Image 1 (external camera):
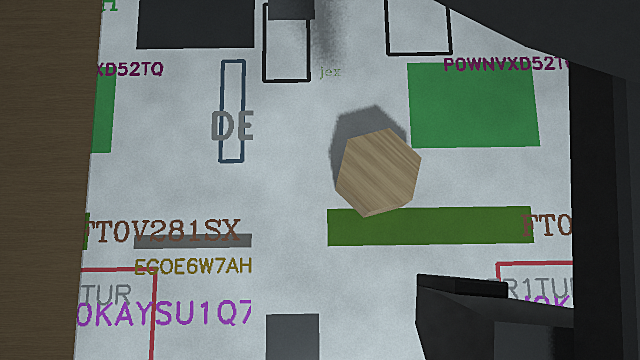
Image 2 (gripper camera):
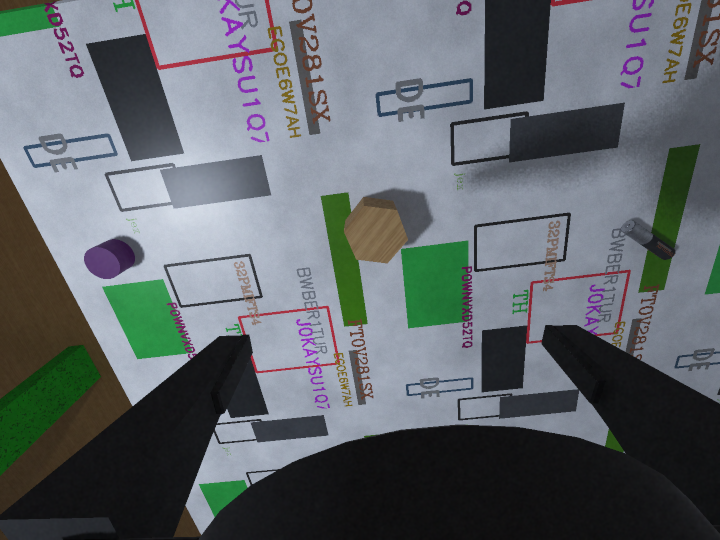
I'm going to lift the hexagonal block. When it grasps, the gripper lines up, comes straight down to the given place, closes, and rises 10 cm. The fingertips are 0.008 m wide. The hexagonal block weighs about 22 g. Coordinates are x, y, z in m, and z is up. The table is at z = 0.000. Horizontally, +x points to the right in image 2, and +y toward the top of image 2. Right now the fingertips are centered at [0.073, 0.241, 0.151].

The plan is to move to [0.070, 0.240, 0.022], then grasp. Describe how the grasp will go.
It's held firmly, and lifts cleanly.

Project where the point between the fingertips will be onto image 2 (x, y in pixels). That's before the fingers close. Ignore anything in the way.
[373, 230]

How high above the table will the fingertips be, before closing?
0.022 m
